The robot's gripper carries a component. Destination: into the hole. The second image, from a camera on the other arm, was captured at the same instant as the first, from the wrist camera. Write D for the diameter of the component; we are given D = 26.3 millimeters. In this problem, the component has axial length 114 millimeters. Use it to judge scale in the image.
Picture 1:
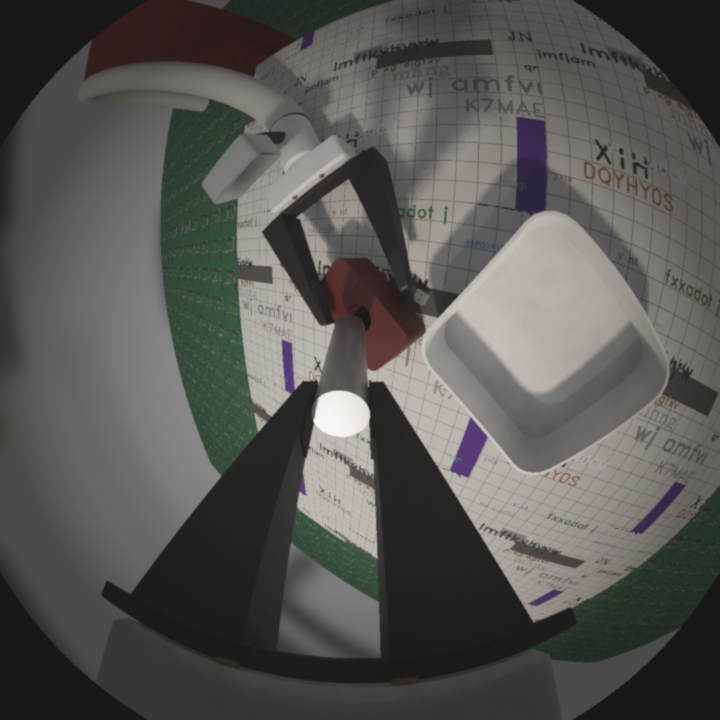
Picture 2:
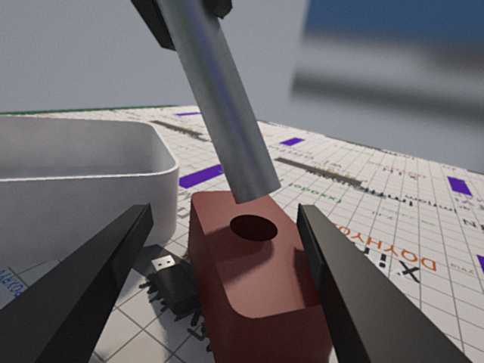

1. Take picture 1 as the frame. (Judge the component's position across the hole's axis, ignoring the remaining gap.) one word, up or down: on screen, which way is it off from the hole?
down
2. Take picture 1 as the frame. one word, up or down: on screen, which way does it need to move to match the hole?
up
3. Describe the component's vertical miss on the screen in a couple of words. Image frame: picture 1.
Too far down
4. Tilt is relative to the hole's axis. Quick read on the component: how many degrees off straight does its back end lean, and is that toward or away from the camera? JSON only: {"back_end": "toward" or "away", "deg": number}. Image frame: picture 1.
{"back_end": "toward", "deg": 31}
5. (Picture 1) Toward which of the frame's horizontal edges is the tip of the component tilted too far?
Toward the top edge
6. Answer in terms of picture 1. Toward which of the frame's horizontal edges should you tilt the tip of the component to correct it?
Toward the bottom edge
